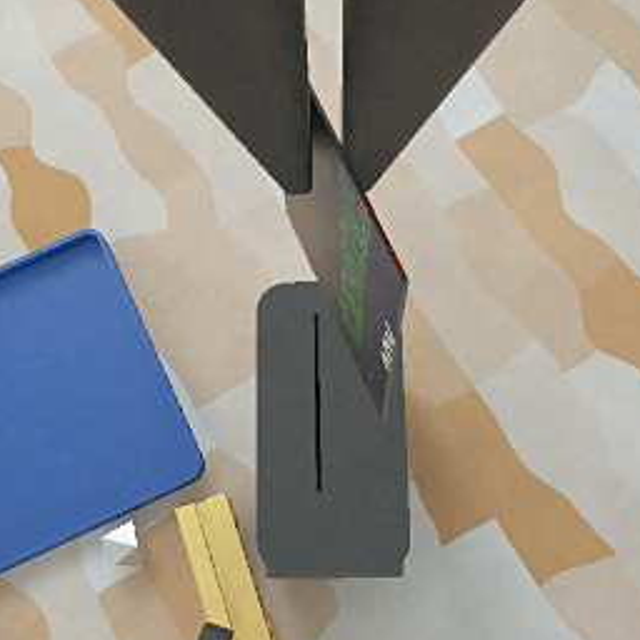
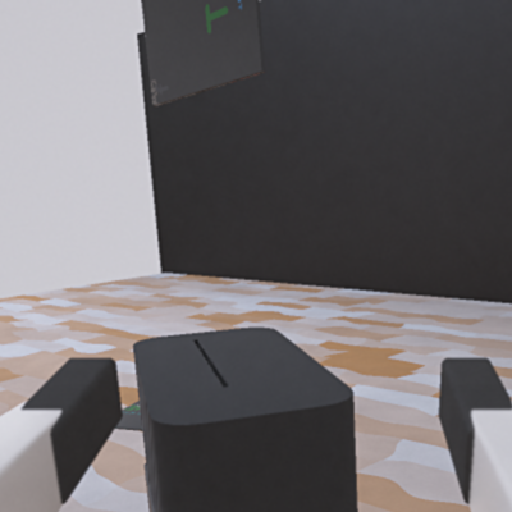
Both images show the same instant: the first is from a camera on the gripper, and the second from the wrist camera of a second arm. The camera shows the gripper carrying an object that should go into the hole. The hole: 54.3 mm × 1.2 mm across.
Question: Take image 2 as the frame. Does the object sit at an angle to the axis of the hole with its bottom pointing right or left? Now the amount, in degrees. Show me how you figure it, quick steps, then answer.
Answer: Bottom at (202, 91)
10 mm back along its center line: (198, 49)
If it were straight, that would be at (199, 49)
The difference has a component of 0.7 px left
At about 4.02 px/mm, that's 0.7 / 4.02 = 0.2 mm
Its top leans asin(0.2 / 10) = 1° that way, so its bottom points right
So: 1° right
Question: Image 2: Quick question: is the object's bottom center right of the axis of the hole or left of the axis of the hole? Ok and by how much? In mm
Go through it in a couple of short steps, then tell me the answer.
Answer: Bottom at (202, 91), hole at (208, 360)
Gap along the axis ≈ 68.9 mm
Pushed straight in, it lands at (224, 352)
Its miss has a component of 15.7 px right
Scale that way ≈ 3.7 px/mm
Offset = 15.7 / 3.7 = 4.2 mm
So: 4.2 mm right
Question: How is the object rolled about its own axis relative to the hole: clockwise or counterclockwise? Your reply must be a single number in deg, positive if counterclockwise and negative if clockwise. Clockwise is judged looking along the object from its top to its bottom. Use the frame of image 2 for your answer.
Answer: 22
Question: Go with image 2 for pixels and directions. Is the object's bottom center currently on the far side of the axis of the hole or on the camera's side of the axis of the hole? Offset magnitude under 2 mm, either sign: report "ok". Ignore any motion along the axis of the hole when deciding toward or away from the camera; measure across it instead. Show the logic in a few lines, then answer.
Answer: Bottom at (202, 91), hole at (208, 360)
Gap along the axis ≈ 68.9 mm
Pushed straight in, it lands at (224, 352)
Its miss has a component of 6.6 px away from the camera
Scale that way ≈ 0.87 px/mm
Offset = 6.6 / 0.87 = 7.6 mm
So: far side
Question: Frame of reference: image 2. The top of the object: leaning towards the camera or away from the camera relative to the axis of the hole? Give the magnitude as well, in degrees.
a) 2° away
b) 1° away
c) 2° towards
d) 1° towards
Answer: a
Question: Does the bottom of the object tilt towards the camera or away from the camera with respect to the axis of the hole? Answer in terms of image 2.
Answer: towards
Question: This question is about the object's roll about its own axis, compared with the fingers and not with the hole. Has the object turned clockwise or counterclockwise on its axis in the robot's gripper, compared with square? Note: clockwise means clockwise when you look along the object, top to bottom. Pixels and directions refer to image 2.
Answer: counterclockwise
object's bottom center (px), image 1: (334, 312)
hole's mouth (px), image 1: (317, 400)
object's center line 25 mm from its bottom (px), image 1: (332, 273)
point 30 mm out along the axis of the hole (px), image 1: (315, 378)
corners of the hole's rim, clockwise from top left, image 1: (314, 316), (318, 316), (321, 487), (317, 487)
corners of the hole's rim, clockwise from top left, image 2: (193, 340), (197, 340), (228, 384), (223, 385)
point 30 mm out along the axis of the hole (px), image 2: (199, 247)
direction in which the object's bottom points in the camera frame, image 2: [0.06, 0.98, 0.21]
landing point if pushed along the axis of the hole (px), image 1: (334, 377)
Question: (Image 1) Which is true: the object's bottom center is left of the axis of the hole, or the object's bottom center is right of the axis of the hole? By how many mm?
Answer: 5.2 mm right
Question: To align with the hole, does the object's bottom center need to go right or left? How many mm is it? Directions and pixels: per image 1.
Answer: 5.2 mm left
